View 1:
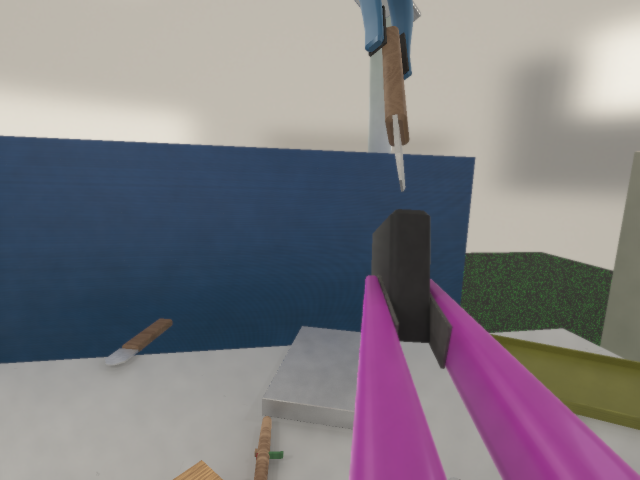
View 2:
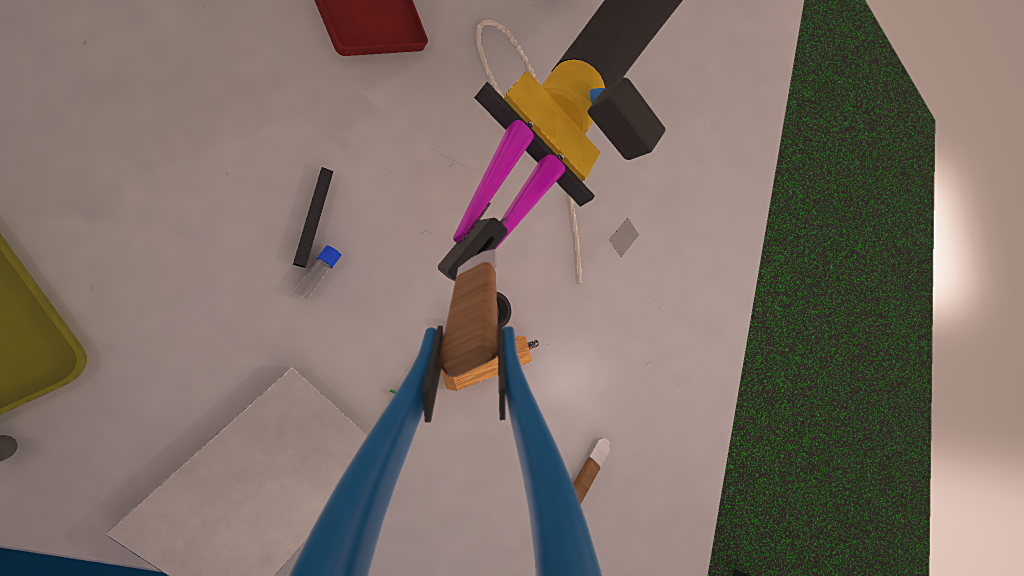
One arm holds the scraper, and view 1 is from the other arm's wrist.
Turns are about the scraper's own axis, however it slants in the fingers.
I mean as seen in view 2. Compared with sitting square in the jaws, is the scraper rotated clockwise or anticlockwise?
anticlockwise
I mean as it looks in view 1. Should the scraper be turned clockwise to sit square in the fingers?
no
